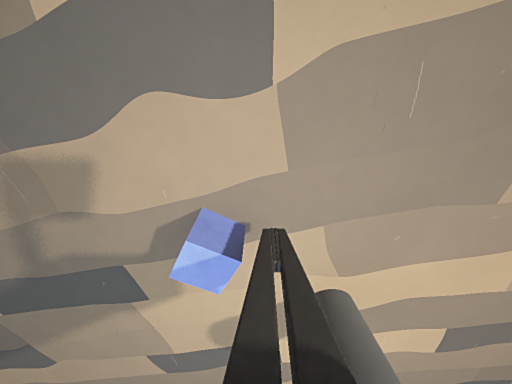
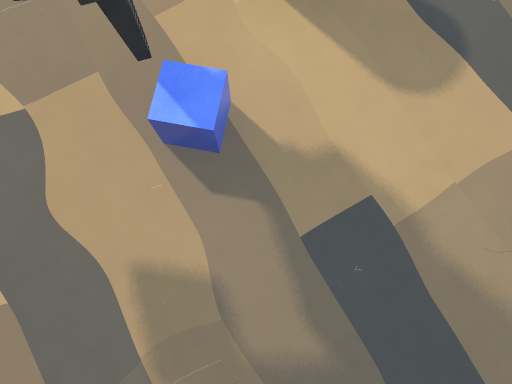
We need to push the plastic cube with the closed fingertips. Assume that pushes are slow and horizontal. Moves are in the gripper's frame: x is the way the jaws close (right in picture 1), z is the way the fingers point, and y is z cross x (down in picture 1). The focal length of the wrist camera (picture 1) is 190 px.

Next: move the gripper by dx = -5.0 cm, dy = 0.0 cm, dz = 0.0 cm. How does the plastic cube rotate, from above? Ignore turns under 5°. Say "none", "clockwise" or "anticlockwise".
anticlockwise

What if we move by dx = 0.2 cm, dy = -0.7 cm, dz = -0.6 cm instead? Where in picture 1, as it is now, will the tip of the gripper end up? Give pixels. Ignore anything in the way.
(277, 230)

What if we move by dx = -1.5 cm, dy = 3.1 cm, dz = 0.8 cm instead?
(253, 254)

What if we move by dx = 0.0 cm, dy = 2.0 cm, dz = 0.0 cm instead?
(272, 253)

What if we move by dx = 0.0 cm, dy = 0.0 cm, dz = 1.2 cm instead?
(272, 222)

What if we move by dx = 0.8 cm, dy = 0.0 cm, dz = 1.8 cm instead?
(282, 218)

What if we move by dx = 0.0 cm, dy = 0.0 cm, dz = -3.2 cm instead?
(277, 269)
